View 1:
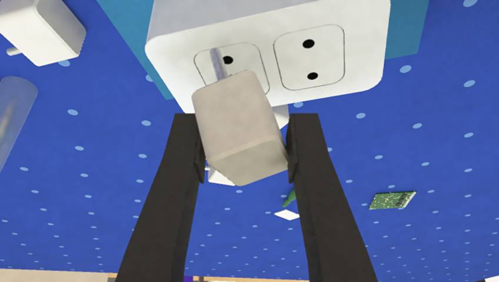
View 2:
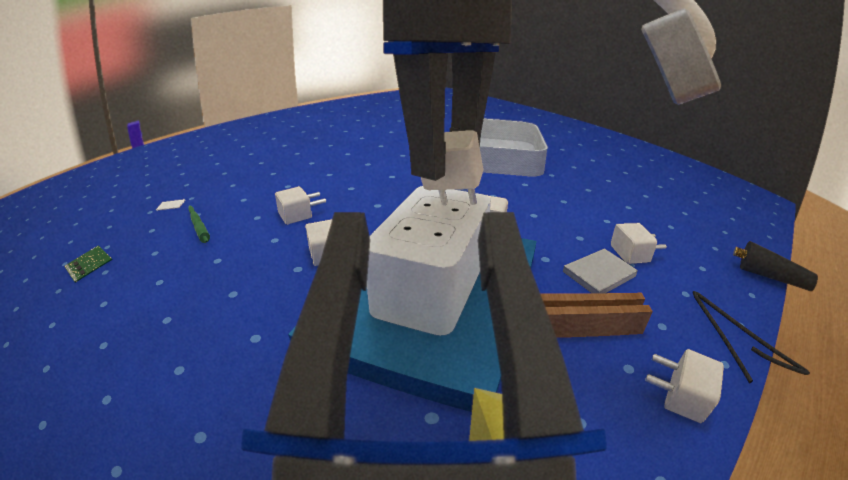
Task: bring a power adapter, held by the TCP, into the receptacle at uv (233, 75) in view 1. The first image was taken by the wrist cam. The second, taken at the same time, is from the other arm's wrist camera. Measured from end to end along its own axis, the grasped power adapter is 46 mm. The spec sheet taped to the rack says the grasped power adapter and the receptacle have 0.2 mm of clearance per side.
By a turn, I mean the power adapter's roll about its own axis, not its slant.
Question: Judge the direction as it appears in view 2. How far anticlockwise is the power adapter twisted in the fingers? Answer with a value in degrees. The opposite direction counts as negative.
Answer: 16
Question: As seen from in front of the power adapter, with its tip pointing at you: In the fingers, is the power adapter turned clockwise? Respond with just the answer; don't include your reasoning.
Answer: Yes
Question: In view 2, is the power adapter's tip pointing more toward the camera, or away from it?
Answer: Away
